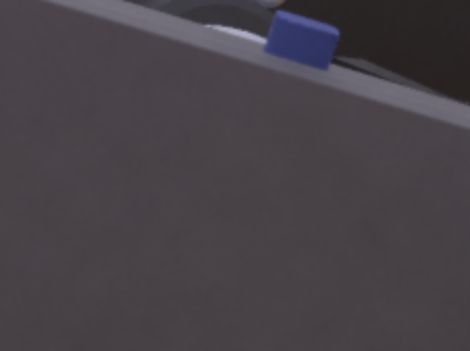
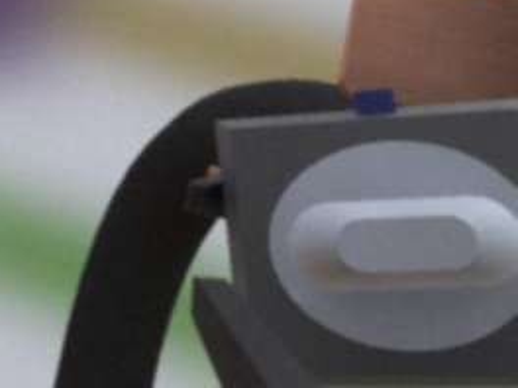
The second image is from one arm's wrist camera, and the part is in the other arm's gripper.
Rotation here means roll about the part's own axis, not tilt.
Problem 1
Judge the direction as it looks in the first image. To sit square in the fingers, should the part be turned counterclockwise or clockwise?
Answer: counterclockwise
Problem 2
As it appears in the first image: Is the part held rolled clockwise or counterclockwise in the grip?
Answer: clockwise
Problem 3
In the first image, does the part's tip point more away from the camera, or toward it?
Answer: away
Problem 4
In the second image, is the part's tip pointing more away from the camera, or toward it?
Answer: toward
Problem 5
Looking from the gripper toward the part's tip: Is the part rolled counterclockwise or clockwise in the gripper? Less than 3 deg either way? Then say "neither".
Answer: clockwise
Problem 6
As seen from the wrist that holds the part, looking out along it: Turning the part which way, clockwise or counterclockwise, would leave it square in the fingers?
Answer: counterclockwise
